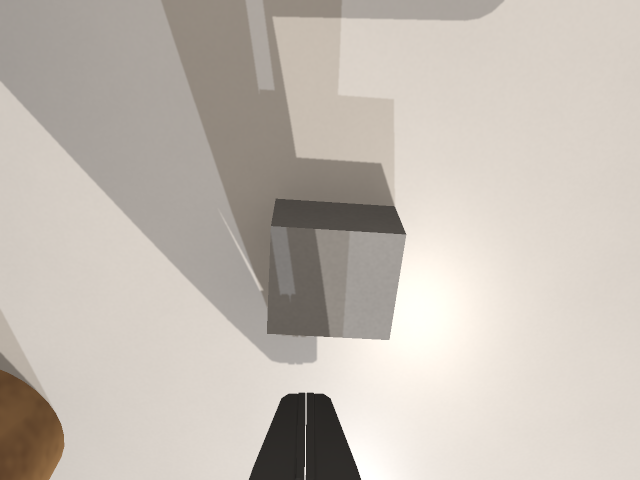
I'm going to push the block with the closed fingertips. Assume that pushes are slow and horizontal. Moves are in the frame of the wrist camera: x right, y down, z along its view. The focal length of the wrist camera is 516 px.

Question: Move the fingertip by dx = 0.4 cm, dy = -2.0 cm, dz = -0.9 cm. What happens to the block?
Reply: It slides along with almost no turn.

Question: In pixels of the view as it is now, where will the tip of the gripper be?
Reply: (325, 310)

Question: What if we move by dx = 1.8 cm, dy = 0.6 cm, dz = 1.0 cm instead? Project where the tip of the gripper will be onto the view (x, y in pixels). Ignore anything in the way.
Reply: (386, 412)

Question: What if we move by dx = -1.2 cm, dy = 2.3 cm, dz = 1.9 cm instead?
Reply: (260, 469)
